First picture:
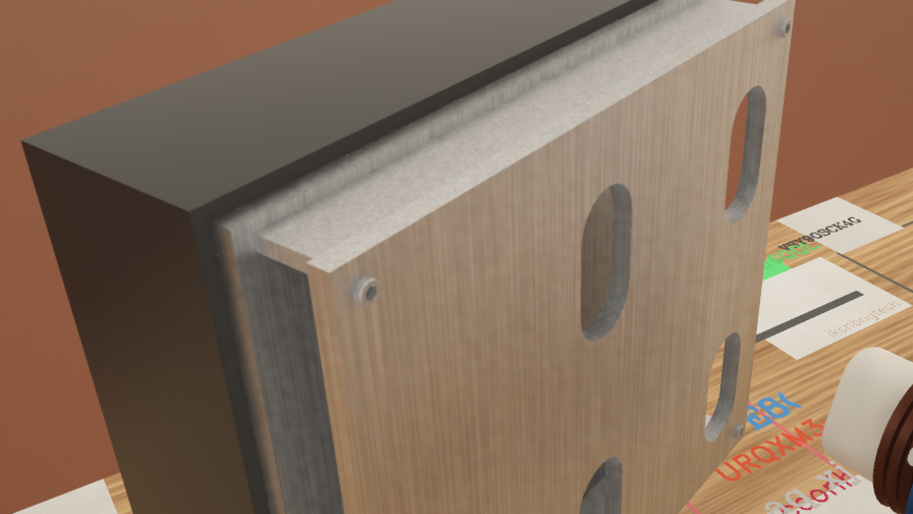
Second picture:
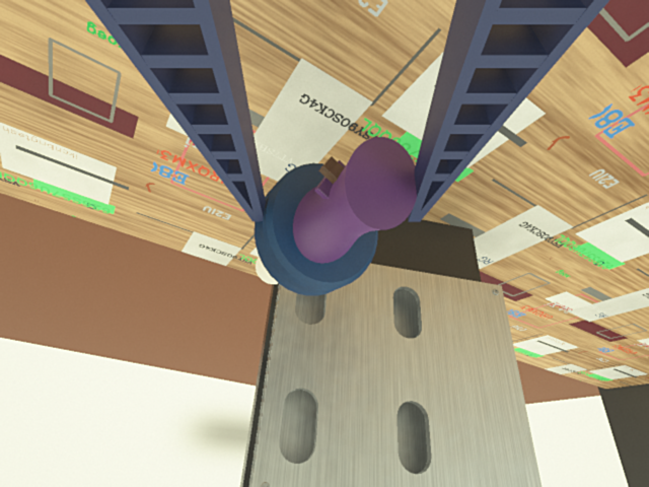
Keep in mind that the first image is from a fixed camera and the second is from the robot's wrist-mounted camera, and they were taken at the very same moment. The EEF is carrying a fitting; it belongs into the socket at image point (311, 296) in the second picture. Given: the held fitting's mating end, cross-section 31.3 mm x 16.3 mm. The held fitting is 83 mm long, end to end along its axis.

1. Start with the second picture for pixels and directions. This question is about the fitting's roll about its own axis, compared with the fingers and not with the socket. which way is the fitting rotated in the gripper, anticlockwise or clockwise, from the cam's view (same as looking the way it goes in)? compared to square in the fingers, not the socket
clockwise

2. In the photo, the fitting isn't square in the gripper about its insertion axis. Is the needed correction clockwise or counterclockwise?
Counterclockwise

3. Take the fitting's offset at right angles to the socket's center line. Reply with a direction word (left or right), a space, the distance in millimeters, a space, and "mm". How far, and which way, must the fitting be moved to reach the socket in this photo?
right 23 mm

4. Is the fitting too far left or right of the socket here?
left

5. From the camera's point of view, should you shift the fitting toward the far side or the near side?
The near side

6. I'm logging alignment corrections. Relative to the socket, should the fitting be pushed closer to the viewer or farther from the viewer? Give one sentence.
It should be pushed closer to the viewer.

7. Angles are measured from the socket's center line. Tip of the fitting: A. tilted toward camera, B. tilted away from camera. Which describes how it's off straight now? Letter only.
B

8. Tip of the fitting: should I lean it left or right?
Right.

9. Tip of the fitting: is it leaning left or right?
Left.

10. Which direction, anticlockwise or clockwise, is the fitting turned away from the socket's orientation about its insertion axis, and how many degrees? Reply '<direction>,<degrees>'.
clockwise,24

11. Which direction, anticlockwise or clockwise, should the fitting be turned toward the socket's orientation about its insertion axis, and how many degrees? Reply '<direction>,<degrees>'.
anticlockwise,24

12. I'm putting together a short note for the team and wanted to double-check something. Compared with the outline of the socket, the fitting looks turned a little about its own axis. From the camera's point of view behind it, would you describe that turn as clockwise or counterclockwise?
Clockwise
